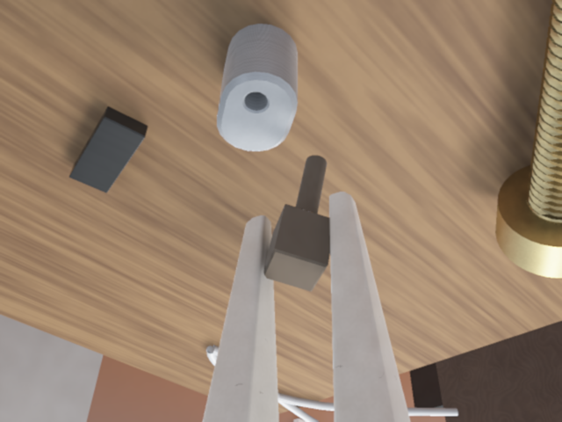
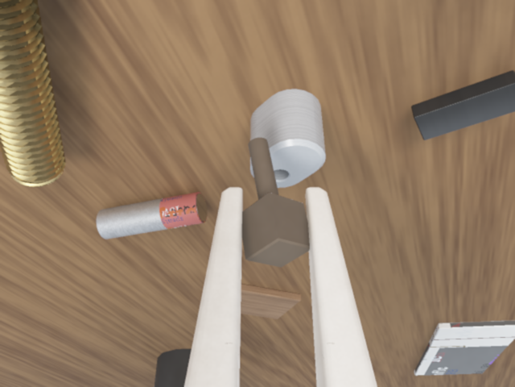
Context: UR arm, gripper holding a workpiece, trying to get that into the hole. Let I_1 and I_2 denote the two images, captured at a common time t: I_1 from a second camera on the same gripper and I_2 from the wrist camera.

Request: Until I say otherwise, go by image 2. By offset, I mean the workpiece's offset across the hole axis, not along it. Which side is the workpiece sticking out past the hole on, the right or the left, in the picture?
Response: left
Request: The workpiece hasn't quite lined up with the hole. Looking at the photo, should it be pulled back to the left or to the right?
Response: It should be pulled back to the right.
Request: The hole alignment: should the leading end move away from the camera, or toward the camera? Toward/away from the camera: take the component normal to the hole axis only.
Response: Away
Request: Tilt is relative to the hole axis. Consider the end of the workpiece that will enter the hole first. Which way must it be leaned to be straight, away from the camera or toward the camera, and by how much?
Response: Away from the camera, 3°
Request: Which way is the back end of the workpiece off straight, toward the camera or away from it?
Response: Away from the camera, by 3°.
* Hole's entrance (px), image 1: (255, 102)
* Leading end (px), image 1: (316, 162)
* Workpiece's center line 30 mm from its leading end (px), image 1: (299, 245)
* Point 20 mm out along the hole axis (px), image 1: (251, 153)
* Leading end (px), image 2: (257, 143)
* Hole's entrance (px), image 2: (279, 175)
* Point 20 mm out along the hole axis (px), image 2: (281, 224)
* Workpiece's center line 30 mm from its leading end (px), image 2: (274, 228)
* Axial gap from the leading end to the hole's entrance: 4.9 mm
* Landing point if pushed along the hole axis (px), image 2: (257, 131)
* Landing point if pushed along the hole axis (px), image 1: (316, 151)
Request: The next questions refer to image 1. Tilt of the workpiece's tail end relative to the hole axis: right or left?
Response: Left
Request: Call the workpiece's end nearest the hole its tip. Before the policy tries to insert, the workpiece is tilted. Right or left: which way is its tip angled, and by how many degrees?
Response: Right, 9 degrees
